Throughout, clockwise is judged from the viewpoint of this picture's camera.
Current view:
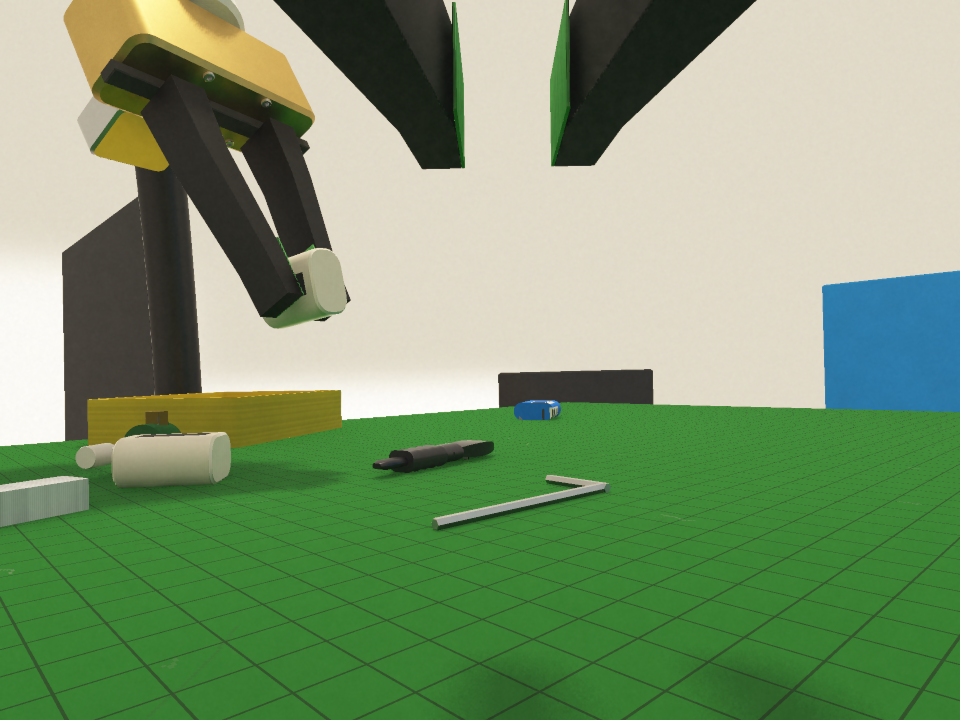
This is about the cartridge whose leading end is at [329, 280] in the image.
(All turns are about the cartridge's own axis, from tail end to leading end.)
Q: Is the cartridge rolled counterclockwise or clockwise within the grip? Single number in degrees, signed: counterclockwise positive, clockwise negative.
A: 5

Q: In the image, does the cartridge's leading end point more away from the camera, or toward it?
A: toward
